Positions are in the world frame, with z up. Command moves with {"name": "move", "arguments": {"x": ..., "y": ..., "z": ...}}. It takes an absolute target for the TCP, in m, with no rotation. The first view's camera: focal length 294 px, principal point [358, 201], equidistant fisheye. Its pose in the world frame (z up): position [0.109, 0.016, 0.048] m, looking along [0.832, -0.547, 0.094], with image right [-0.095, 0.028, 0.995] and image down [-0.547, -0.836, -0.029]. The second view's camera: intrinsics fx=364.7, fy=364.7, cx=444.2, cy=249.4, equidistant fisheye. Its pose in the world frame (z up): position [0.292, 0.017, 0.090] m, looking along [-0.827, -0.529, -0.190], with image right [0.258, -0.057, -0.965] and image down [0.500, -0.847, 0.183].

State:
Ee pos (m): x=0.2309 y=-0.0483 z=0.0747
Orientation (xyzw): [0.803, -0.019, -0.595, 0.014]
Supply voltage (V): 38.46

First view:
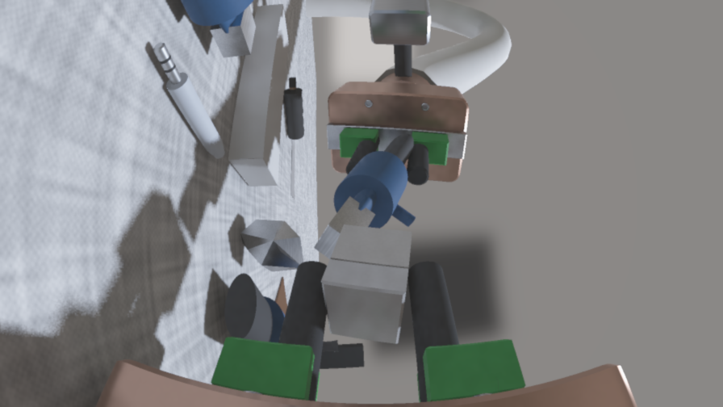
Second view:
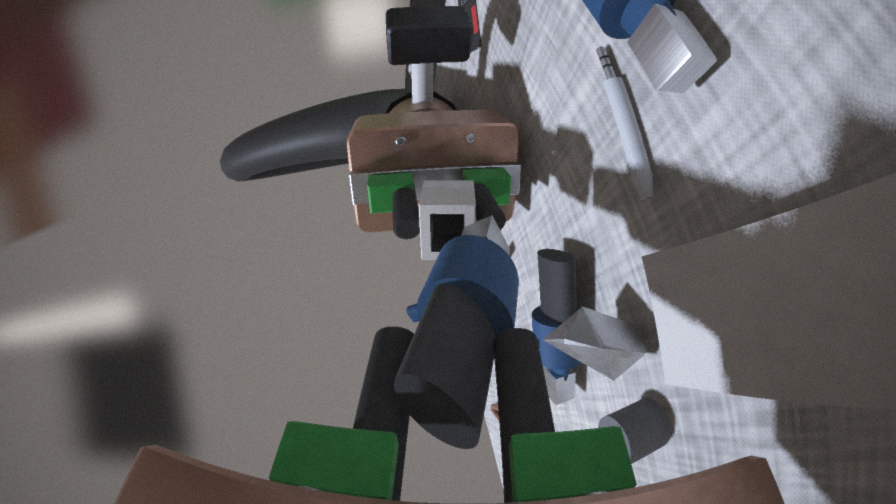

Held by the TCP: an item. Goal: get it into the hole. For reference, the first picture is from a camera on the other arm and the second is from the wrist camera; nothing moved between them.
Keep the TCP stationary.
{"name": "move", "arguments": {"x": 0.2309, "y": -0.0483, "z": 0.0747}}
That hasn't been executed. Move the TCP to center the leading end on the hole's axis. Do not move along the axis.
{"name": "move", "arguments": {"x": 0.2265, "y": -0.0476, "z": 0.0890}}
